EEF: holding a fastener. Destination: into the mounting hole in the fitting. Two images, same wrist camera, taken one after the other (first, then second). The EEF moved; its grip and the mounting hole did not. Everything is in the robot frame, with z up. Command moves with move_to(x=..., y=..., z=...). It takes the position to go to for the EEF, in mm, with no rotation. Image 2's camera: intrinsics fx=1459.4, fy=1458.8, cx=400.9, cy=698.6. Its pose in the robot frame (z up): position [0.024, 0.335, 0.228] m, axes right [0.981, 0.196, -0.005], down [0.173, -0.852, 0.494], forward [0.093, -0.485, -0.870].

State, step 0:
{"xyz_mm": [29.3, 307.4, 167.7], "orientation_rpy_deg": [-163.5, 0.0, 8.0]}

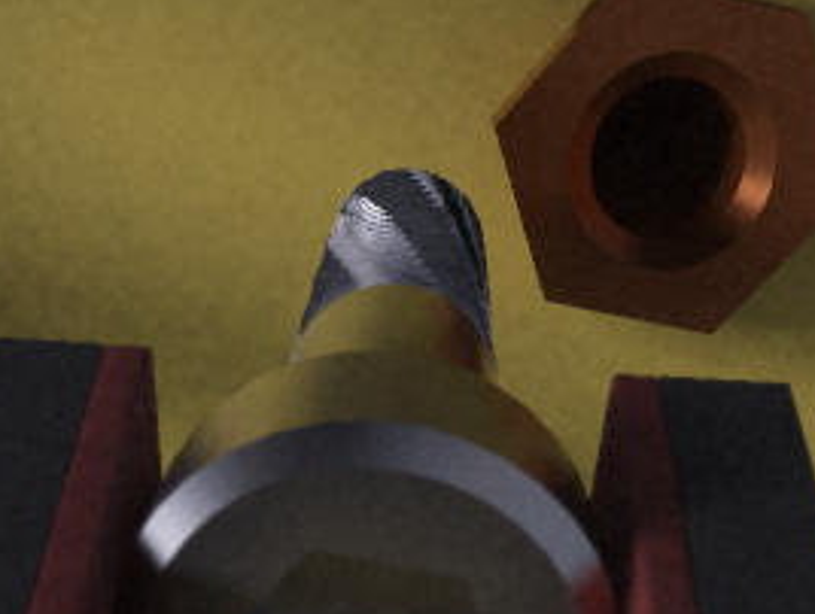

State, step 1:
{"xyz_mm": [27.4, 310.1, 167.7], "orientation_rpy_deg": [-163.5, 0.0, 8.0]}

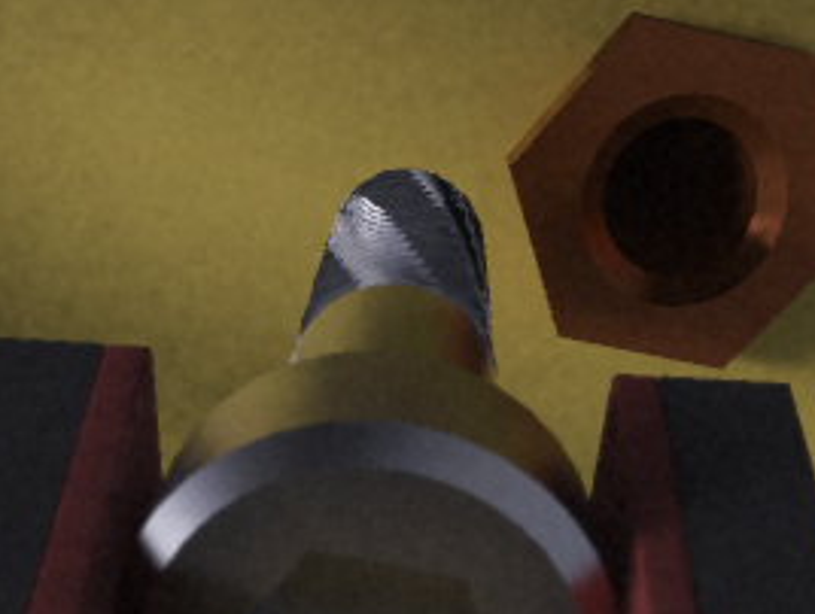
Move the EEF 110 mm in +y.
move_to(x=27.4, y=420.1, z=167.7)

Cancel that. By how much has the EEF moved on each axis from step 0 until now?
[-1.9, 2.7, 0.0]

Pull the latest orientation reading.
[-163.5, 0.0, 8.0]
